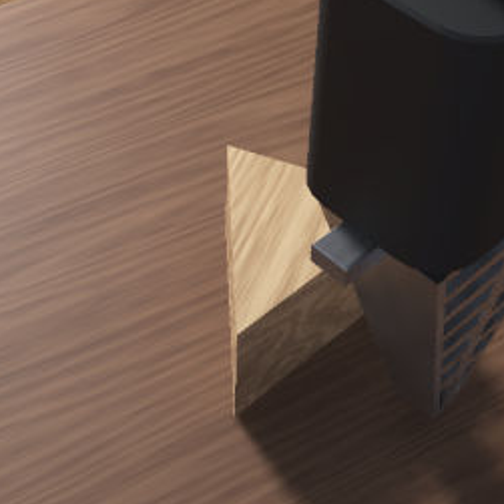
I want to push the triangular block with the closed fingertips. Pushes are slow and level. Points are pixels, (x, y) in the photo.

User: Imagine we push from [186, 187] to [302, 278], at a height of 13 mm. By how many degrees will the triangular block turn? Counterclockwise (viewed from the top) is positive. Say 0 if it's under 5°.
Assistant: -25
